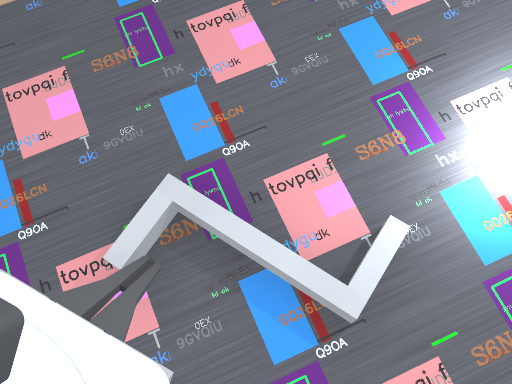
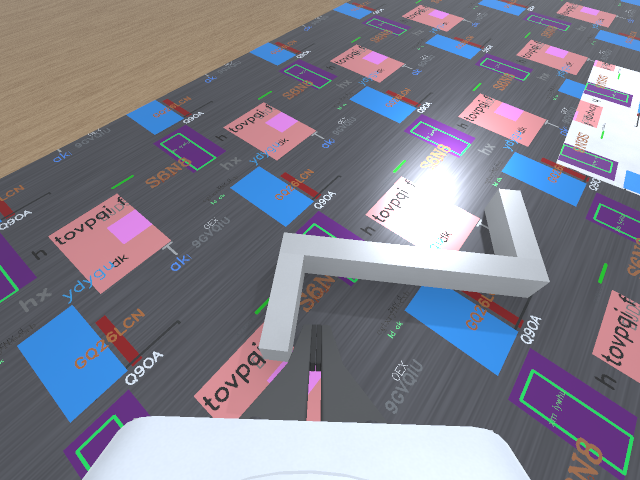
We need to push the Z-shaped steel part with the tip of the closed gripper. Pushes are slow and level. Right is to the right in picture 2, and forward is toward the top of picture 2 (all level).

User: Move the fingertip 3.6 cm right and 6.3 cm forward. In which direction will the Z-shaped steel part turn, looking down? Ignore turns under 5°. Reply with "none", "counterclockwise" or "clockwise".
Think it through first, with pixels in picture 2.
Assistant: The push goes from [316, 328] to [373, 231].
In picture 2, it goes mostly up.
The center of mass is at [406, 265]. Projected to the push's height, it's at [408, 261].
The push's line passes left of the center of mass.
Pushing up, left of the center of mass, turns it clockwise.
Answer: clockwise
